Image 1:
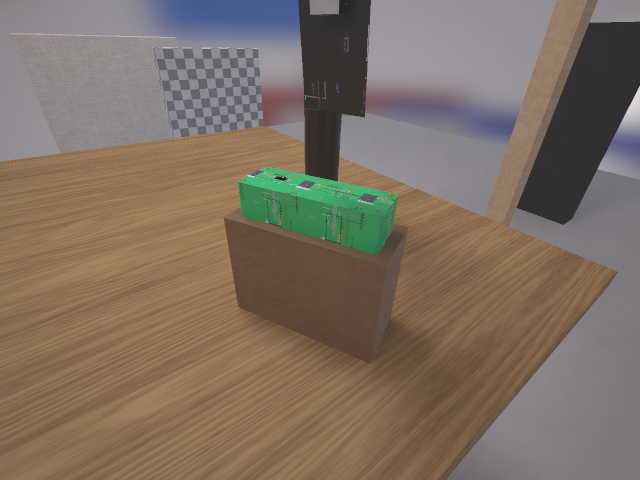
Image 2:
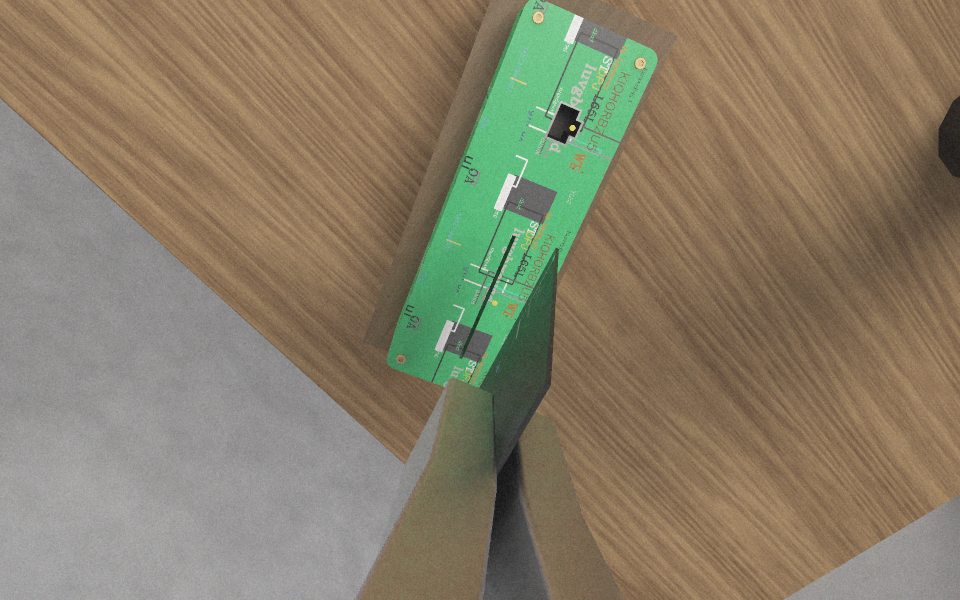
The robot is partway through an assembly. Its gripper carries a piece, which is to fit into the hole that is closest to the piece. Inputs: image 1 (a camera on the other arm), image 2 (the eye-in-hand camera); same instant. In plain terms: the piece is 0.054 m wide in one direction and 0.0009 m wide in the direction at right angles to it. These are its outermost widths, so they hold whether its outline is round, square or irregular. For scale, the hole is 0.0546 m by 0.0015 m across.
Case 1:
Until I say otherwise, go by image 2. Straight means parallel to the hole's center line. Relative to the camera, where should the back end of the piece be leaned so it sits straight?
Away from the camera
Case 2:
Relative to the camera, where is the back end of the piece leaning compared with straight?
Toward the camera
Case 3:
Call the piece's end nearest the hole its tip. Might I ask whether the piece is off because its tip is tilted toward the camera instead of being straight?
No
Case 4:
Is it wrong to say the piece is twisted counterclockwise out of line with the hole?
Yes
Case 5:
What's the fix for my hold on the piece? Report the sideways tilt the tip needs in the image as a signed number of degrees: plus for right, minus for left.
-7°
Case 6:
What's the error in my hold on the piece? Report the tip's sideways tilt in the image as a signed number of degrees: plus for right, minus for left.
7°
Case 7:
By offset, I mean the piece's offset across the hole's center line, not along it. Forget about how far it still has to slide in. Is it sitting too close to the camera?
Yes
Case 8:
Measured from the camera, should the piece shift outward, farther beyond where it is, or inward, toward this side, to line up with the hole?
Outward
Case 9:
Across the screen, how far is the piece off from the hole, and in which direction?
7.7 mm to the right
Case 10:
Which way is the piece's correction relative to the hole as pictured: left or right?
Left
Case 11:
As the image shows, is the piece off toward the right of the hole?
Yes
